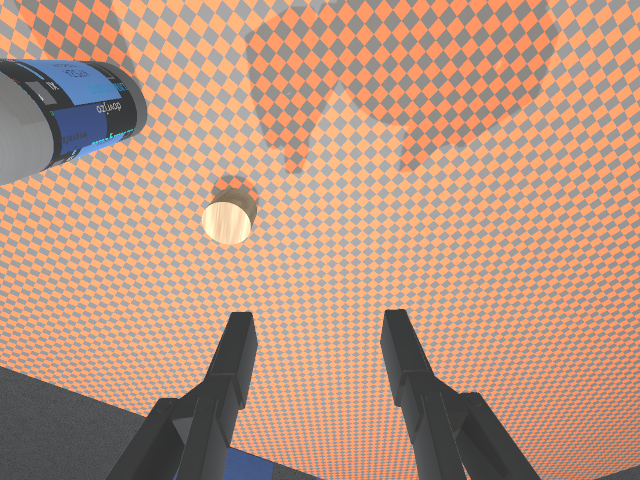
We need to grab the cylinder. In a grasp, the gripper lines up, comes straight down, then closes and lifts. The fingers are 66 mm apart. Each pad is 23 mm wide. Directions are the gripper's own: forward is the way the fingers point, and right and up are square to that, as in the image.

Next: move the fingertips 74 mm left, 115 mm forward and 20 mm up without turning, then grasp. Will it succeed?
Yes.
